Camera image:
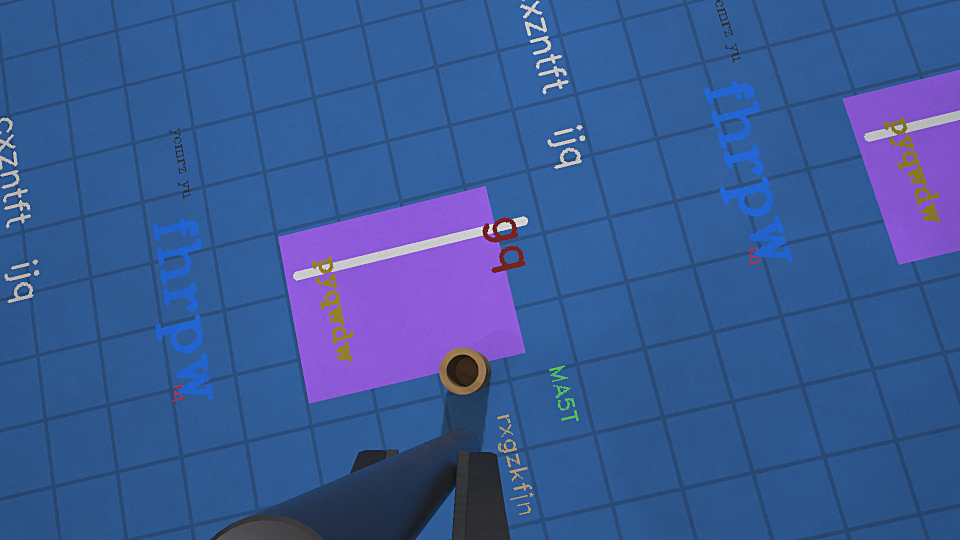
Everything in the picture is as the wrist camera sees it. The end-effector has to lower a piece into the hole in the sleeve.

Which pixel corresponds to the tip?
(462, 446)
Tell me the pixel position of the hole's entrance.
(462, 370)
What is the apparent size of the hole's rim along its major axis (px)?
33 px
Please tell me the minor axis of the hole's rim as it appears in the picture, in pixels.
32 px
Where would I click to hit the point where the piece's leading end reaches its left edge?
(444, 446)
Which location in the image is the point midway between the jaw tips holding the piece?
(428, 462)
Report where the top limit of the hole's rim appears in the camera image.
(462, 354)
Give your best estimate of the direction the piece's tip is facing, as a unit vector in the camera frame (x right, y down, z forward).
[0.06, 0.19, 0.98]
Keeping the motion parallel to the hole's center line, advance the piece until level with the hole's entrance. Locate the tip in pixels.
(480, 428)
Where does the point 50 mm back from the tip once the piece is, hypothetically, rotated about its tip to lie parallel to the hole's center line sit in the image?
(425, 484)
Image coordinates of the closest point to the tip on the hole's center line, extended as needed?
(438, 369)
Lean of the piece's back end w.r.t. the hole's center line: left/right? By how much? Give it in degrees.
Right, 1 deg
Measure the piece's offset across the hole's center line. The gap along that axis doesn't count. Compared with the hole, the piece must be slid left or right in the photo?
Left
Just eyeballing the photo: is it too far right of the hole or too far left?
It's too far right.
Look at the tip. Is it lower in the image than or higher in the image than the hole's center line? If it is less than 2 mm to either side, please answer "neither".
Lower
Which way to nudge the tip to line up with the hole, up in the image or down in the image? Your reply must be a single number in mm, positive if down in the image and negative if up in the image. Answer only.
-15.8
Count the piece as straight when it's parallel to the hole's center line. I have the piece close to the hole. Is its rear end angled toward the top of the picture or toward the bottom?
Top
